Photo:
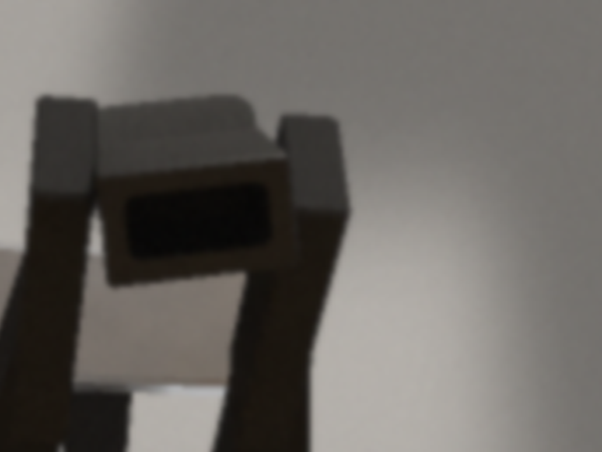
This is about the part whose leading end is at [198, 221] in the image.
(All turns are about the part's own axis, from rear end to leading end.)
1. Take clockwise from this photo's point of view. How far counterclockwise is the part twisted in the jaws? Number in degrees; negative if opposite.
+11
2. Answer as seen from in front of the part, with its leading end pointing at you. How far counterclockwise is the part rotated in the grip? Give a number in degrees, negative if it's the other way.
+11
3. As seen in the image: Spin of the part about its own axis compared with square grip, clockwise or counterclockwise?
Counterclockwise
